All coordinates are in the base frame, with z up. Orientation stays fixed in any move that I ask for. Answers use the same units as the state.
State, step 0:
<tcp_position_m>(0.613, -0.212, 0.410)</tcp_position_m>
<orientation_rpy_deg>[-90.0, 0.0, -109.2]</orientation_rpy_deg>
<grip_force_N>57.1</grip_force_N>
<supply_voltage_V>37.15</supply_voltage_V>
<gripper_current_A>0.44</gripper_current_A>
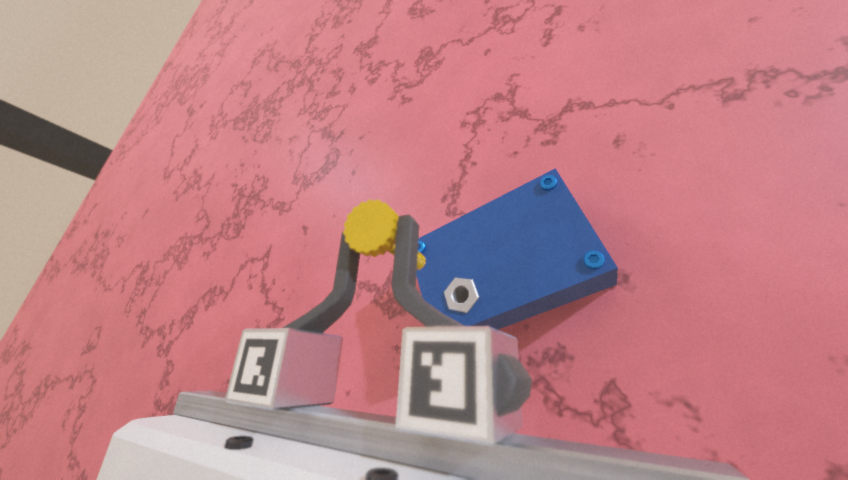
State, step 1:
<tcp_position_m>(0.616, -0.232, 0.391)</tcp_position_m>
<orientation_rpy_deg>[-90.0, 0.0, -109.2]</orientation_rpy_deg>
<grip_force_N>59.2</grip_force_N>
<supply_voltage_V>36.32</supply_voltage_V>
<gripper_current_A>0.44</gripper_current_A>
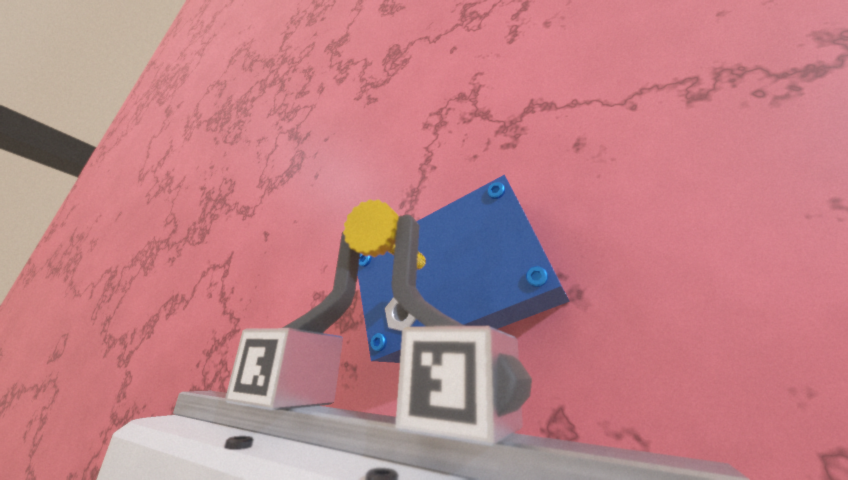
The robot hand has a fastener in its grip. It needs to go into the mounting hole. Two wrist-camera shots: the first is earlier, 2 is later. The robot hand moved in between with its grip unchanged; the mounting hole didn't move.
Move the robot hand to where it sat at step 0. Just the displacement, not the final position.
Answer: (-0.003, 0.020, 0.019)
